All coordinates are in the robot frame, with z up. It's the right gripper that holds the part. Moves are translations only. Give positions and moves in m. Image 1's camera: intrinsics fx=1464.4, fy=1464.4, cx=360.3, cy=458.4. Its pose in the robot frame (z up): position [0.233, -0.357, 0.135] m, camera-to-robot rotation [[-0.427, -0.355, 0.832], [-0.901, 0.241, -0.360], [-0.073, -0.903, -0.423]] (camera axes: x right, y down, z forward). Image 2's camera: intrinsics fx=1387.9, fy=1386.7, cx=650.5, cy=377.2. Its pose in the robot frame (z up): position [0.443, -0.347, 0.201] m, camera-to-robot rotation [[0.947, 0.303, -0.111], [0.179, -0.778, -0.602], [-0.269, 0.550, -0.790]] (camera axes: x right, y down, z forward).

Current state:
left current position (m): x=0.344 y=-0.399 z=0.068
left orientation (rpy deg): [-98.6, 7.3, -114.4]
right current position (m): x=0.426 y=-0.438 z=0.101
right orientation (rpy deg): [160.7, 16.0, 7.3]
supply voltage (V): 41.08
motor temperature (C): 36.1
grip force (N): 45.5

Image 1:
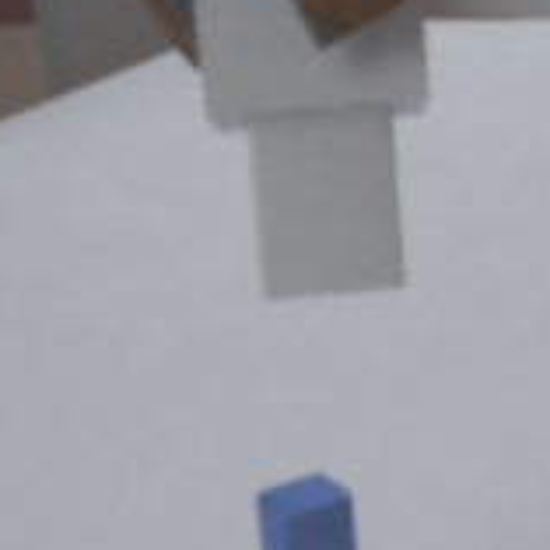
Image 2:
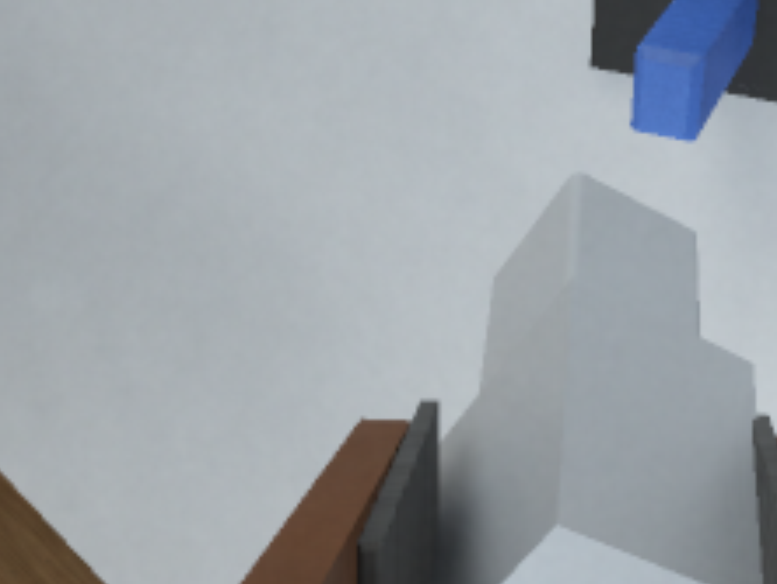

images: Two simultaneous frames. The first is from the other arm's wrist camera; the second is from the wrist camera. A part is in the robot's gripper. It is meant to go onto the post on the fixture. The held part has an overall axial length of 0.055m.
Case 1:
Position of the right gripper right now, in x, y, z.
x=0.426 y=-0.438 z=0.101

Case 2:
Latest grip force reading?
45.5 N

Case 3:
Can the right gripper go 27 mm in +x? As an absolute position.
x=0.453 y=-0.438 z=0.101
